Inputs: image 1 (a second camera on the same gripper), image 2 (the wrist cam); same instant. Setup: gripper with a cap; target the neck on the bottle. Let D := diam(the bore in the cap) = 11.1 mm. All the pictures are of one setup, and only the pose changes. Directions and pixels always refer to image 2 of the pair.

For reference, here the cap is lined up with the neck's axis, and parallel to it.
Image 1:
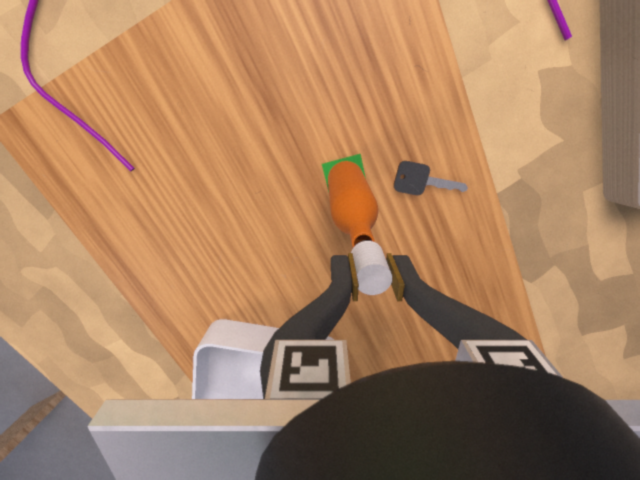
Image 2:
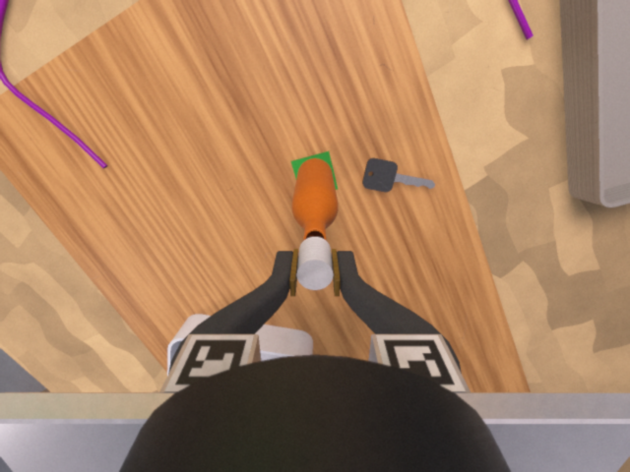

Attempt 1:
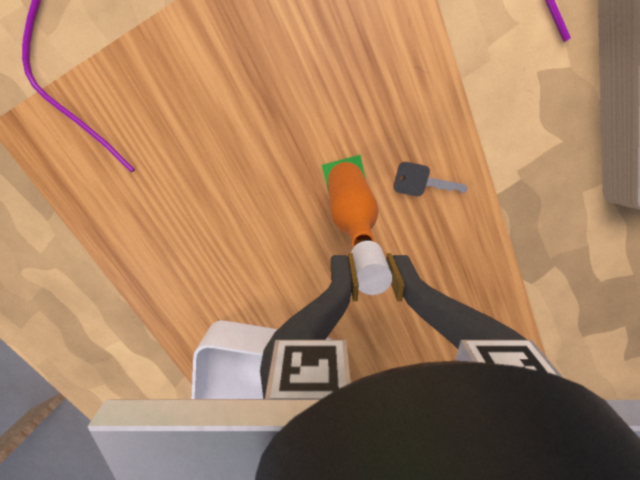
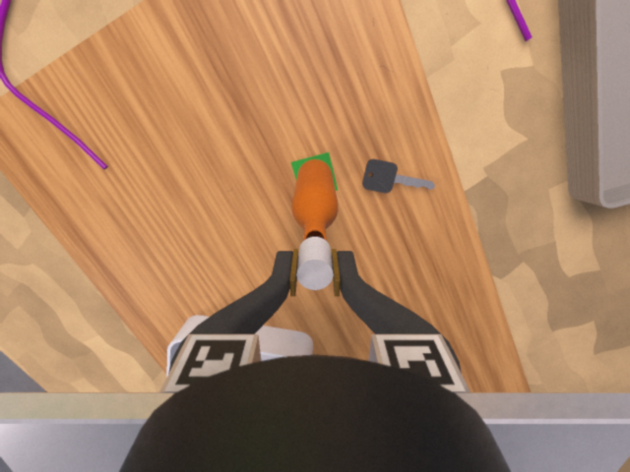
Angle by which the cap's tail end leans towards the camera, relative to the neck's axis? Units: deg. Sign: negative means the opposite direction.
0
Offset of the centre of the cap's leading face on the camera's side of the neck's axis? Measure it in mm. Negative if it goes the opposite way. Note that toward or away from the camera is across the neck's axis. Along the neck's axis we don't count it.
-0.2
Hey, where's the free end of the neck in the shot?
(315, 238)
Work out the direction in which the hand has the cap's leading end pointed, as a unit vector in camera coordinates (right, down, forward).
[0.00, -0.44, 0.90]

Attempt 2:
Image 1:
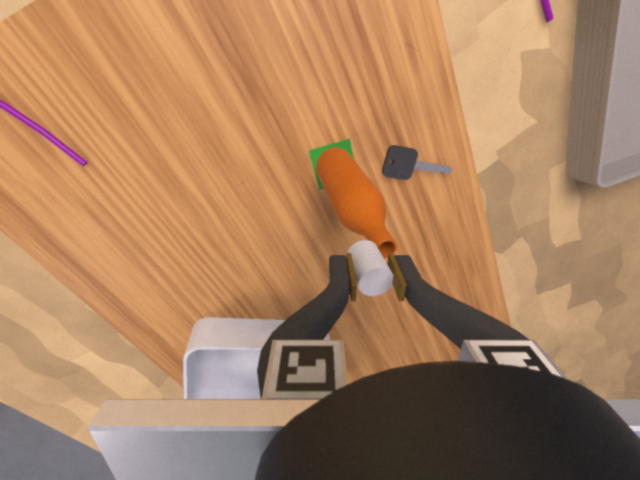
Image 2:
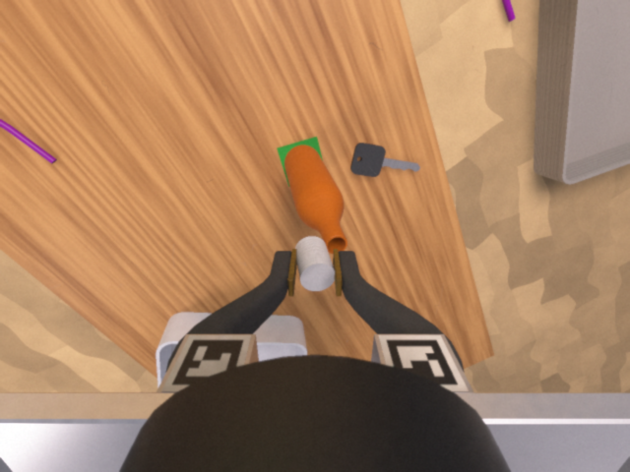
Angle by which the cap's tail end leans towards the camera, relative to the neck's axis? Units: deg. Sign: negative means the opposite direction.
1
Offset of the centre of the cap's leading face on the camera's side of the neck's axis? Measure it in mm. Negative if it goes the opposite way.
6.2
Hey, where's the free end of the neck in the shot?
(336, 245)
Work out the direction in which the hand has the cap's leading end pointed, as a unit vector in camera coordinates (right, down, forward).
[-0.16, -0.53, 0.83]
